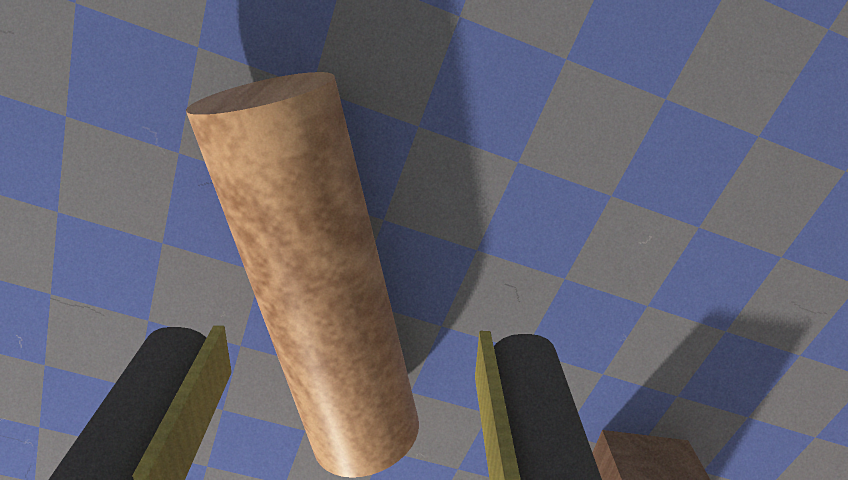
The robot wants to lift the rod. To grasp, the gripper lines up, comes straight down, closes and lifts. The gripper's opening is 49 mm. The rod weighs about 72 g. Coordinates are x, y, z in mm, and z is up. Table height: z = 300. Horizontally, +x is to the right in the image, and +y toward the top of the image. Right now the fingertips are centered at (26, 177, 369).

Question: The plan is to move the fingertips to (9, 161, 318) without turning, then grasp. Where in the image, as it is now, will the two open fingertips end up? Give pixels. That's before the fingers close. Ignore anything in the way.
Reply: (230, 284) and (399, 287)

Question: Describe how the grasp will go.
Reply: It's held firmly, and lifts cleanly.

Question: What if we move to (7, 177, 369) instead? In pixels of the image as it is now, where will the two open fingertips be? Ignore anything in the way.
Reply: (131, 349) and (381, 354)

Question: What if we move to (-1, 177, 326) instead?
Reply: (177, 248) and (363, 252)
